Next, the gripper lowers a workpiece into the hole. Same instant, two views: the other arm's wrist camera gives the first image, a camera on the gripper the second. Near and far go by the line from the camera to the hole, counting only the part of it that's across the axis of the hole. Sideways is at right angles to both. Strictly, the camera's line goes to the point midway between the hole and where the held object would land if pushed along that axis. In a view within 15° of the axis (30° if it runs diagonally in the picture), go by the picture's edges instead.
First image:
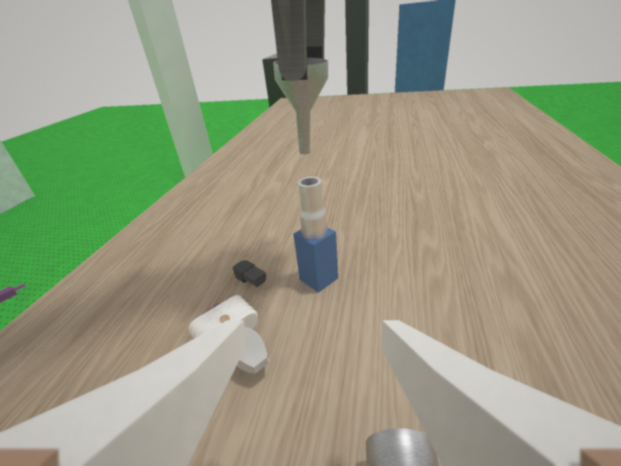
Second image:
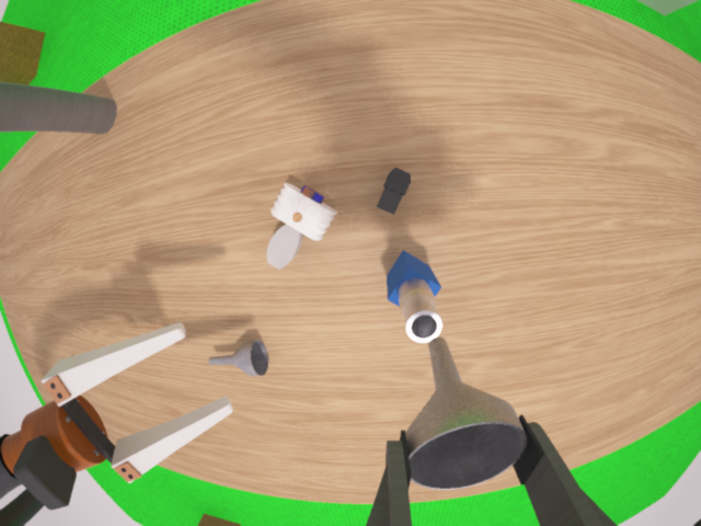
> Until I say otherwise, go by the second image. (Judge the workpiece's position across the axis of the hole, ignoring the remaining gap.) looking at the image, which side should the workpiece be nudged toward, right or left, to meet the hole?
left
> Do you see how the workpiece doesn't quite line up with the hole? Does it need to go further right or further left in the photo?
It needs to go further left.
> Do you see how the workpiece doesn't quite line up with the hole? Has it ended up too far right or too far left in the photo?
It's ended up too far right.
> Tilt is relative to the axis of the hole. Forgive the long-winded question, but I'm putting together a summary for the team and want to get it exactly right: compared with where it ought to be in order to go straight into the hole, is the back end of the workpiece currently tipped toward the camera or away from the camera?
Away
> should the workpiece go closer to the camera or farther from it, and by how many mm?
farther from the camera, 2 mm
